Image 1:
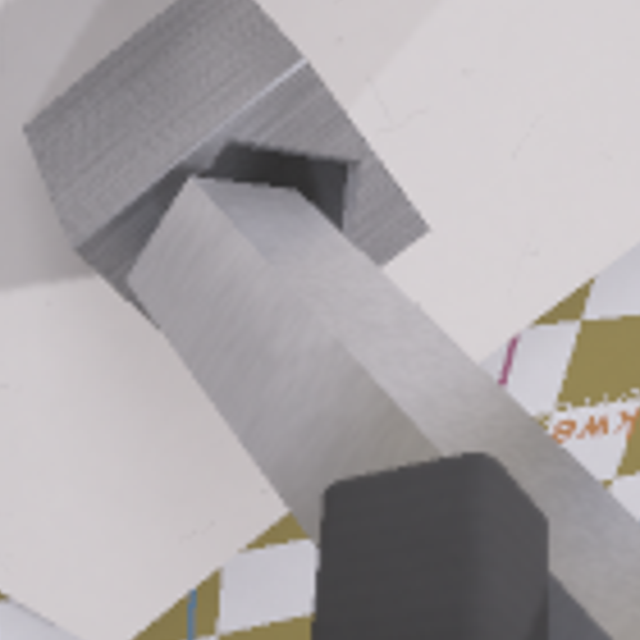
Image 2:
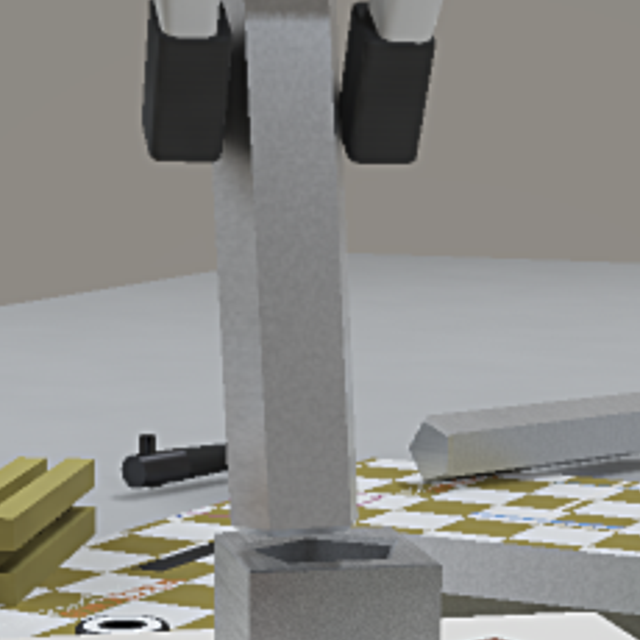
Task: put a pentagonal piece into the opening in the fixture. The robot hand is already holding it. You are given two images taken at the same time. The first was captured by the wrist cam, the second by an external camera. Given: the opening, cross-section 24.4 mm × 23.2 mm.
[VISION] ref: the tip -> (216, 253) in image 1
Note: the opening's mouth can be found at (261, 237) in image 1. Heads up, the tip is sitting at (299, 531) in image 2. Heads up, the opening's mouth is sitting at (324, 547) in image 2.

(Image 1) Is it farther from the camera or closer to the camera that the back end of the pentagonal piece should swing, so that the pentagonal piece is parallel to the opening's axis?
Farther
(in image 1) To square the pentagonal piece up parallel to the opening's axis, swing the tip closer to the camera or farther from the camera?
Closer
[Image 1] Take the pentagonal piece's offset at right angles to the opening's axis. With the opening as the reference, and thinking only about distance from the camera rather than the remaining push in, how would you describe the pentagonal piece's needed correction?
Further from the camera
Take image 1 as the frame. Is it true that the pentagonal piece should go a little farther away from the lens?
Yes
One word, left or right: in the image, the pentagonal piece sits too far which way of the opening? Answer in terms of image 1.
left
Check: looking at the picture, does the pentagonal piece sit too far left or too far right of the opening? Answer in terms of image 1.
Too far left
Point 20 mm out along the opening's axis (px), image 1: (325, 337)
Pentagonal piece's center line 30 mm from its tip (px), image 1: (338, 395)
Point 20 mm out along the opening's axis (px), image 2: (324, 423)
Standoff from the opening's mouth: 3.6 mm
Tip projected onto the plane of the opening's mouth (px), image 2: (299, 553)
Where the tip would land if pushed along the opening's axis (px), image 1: (207, 236)
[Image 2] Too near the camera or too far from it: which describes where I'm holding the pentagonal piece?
Too near the camera.
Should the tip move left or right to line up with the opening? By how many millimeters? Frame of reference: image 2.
Right, 3.9 mm
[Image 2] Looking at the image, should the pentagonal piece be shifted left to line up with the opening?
No
